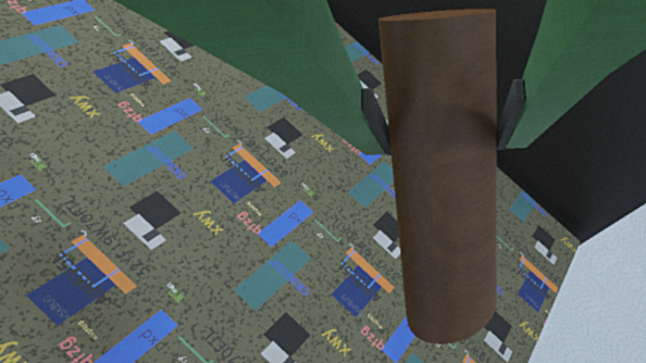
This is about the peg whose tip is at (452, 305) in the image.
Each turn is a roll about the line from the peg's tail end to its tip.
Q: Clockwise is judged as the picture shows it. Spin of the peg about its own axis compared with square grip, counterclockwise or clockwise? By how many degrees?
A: 26 degrees clockwise
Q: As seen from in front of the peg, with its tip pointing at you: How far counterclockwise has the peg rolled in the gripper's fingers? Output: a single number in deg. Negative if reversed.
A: 26
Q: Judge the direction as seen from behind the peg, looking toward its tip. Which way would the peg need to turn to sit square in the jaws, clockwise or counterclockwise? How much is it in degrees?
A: 26 degrees counterclockwise
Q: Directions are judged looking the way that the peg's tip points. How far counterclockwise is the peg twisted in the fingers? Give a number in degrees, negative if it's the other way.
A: -26
